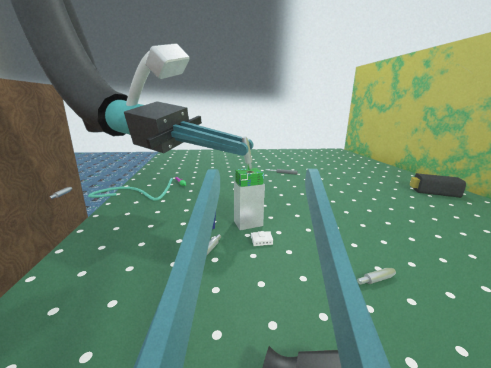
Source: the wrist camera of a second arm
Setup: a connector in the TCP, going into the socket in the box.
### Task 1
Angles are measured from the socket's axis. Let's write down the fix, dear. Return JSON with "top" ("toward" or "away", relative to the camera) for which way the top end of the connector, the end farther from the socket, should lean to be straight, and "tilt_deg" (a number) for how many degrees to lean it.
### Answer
{"top": "away", "tilt_deg": 12}

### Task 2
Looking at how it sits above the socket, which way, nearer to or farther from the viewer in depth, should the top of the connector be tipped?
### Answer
Away from the viewer

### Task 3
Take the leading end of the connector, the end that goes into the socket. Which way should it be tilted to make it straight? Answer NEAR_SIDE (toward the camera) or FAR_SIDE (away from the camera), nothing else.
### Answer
NEAR_SIDE

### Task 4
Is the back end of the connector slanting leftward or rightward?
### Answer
It slants leftward.
